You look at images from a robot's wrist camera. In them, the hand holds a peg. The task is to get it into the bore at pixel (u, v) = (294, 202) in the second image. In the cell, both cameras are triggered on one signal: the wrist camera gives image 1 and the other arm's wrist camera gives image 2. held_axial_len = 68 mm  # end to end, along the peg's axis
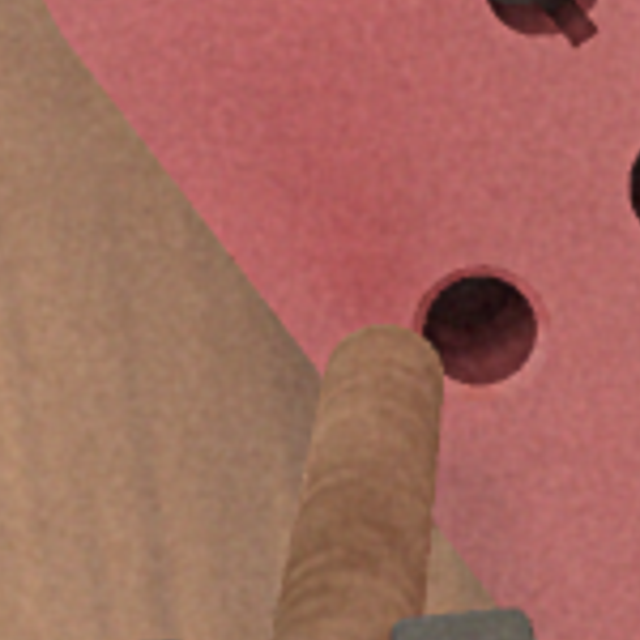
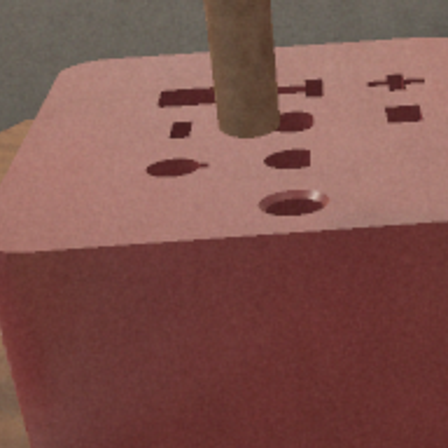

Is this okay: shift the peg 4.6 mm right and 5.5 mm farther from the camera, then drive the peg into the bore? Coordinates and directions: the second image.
Not yet. Swing the peg's tail end 8° farther from the camera, pivoting on its tip. Then make that move, and guide it straight in.
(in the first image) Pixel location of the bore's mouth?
(481, 333)
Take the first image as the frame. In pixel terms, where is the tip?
(384, 380)
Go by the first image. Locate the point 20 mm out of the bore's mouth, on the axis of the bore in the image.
(508, 416)
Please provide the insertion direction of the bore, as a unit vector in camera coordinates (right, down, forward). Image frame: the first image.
[0.03, -0.21, 0.98]
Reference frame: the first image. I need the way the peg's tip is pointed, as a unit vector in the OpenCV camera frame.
[0.12, -0.31, 0.94]
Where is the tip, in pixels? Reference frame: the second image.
(249, 123)
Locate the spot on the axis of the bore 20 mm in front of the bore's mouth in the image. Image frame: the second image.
(278, 40)
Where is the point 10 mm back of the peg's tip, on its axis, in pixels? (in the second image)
(241, 40)
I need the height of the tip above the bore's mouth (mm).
12.1 mm
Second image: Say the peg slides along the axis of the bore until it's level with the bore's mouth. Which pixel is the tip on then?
(260, 220)
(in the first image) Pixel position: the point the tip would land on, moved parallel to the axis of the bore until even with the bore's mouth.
(376, 332)
